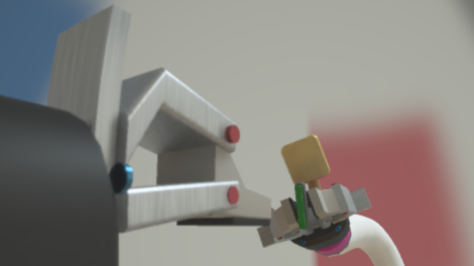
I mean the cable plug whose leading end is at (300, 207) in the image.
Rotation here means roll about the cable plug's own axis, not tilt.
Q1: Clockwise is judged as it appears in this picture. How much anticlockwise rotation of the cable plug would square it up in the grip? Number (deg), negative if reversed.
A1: +15.4

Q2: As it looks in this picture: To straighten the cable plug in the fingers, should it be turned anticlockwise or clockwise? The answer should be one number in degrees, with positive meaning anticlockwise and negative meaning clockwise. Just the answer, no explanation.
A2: +15.4

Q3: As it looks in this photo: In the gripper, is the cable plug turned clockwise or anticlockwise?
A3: Clockwise
